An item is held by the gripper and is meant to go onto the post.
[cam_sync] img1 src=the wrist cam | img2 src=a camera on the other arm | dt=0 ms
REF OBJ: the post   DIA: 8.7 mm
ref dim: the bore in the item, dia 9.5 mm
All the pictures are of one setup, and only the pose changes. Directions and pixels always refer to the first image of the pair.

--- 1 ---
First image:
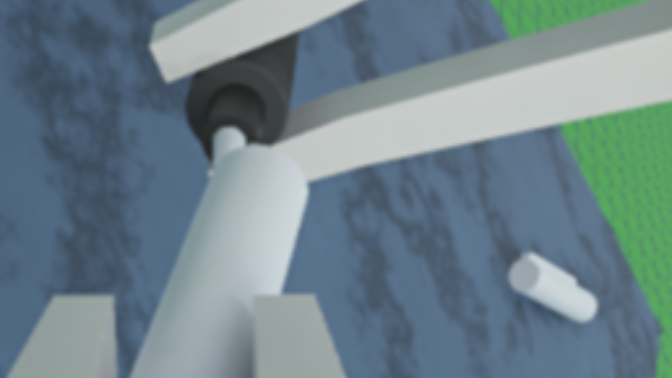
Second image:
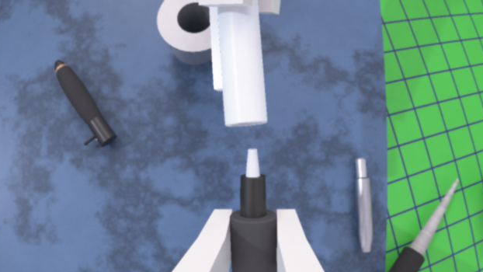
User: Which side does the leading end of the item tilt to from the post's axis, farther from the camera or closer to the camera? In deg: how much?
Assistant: closer, 9°

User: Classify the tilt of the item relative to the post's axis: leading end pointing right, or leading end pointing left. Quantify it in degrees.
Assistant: right, 4°

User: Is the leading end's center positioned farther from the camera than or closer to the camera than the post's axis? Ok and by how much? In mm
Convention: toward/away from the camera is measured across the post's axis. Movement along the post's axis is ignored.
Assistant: closer, 2 mm

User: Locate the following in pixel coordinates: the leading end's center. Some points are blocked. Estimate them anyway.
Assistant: [259, 186]

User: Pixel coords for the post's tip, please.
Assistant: [223, 165]

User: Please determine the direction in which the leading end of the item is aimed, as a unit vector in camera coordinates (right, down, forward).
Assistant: [0.18, -0.59, 0.79]

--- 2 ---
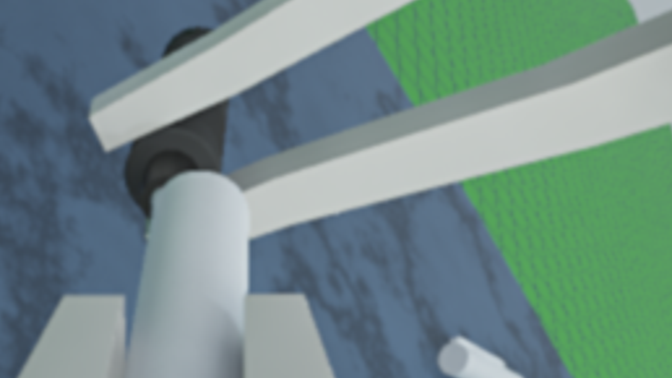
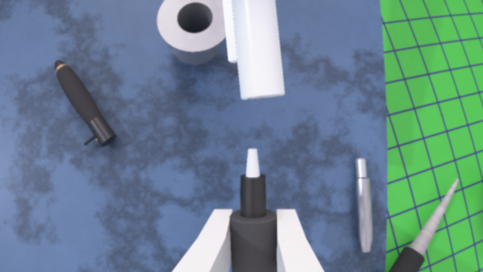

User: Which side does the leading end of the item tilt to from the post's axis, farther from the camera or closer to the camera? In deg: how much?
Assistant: closer, 6°

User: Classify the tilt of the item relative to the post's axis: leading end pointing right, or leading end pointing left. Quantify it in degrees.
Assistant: left, 1°

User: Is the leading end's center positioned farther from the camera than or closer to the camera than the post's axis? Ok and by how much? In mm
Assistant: closer, 8 mm

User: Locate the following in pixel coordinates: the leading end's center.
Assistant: [200, 214]

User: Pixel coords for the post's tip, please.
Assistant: [162, 220]

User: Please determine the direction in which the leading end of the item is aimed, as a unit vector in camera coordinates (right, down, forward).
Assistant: [0.01, -0.49, 0.87]

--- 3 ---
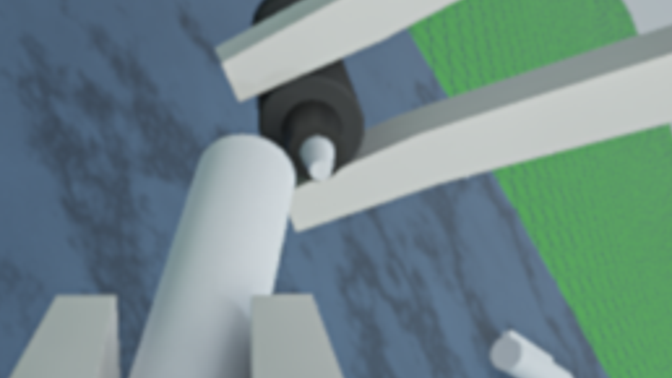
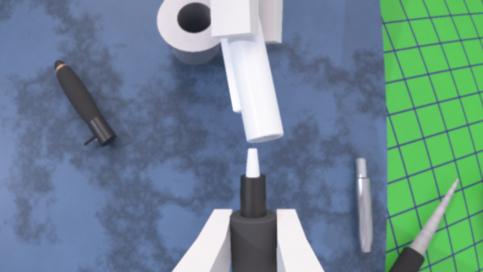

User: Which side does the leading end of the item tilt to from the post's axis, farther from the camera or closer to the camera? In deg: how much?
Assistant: closer, 15°

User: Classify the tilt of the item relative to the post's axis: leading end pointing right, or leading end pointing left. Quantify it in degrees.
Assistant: right, 10°

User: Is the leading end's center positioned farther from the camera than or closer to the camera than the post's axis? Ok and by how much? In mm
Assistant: closer, 1 mm

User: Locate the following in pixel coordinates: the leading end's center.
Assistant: [246, 175]

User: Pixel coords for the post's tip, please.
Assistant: [320, 170]

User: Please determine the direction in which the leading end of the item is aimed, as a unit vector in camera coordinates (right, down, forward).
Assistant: [0.14, -0.62, 0.77]

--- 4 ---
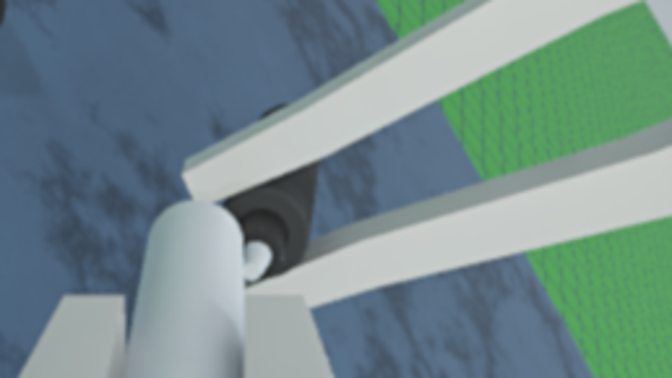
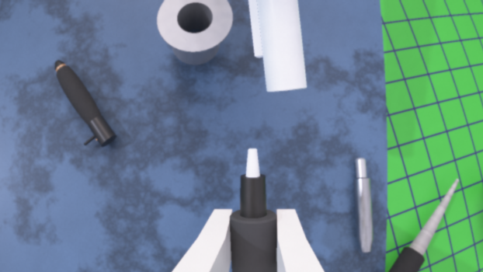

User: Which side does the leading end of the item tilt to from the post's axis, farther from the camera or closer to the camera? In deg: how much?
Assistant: closer, 3°

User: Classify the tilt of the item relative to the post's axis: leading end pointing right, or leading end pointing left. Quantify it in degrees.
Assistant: left, 6°

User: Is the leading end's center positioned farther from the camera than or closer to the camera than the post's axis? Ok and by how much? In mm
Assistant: closer, 6 mm

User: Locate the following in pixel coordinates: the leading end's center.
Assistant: [195, 244]

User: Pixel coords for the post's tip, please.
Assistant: [251, 271]

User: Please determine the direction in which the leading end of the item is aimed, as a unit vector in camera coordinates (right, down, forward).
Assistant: [0.00, -0.39, 0.92]

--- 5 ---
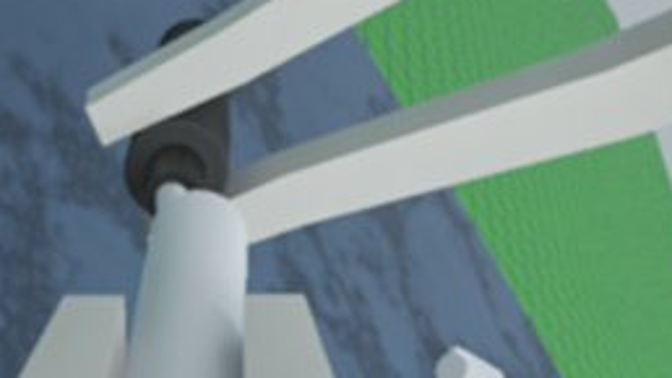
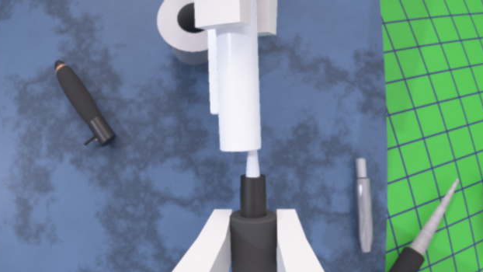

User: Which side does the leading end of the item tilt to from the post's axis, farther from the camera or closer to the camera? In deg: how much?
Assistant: closer, 2°

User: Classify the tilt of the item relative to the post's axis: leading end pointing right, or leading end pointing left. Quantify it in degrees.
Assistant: 0°

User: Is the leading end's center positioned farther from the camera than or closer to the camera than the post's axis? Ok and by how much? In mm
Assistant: farther, 2 mm

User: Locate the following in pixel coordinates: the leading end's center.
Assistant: [198, 234]

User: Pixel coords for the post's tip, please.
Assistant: [168, 218]

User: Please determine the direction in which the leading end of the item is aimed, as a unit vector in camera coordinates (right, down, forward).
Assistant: [0.00, -0.42, 0.91]
